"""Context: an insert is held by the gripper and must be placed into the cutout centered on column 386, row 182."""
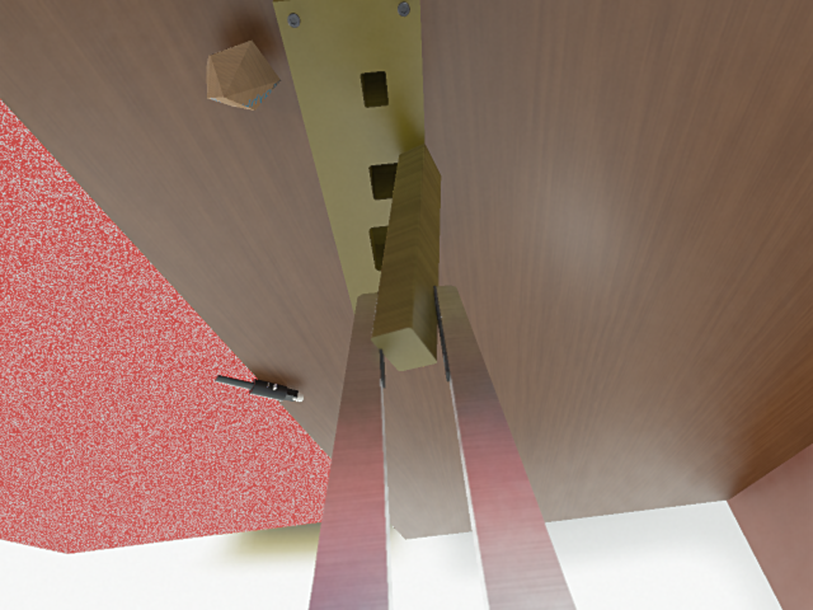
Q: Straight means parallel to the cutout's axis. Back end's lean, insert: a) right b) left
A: b
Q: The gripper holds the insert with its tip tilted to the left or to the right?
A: The tip is tilted to the right.
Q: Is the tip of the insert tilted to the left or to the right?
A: The tip is tilted to the right.
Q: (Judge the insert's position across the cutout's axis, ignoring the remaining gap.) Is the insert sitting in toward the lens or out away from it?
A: in
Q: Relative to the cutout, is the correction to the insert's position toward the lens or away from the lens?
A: Away from the lens
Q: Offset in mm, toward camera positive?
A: 8.5 mm
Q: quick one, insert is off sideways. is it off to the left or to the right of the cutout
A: to the right
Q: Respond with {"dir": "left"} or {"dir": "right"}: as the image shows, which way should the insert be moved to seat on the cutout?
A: {"dir": "left"}
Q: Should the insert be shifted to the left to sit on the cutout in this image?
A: Yes
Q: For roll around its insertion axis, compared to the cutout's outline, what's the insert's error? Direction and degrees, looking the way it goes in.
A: Counterclockwise 23°
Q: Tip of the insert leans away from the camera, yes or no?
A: Yes
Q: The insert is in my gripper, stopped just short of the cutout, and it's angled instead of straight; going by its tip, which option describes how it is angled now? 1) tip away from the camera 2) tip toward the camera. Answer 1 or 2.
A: 1
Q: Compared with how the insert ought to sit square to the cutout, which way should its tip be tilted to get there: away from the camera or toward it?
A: Toward it
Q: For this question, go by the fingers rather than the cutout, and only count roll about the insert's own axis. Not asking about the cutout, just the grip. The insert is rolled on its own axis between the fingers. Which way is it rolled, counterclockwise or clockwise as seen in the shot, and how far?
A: Counterclockwise, 23°
